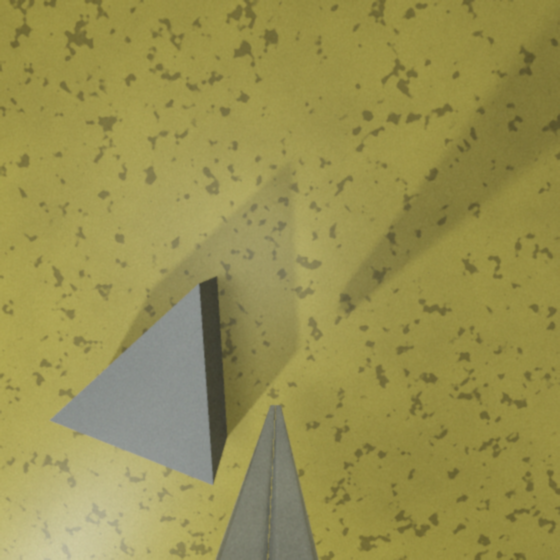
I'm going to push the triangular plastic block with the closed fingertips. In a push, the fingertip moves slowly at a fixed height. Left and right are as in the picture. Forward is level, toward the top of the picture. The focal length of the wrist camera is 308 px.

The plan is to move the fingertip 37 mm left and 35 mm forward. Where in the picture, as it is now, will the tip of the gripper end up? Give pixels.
[179, 327]

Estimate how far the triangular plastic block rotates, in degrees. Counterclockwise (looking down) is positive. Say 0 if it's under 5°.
22
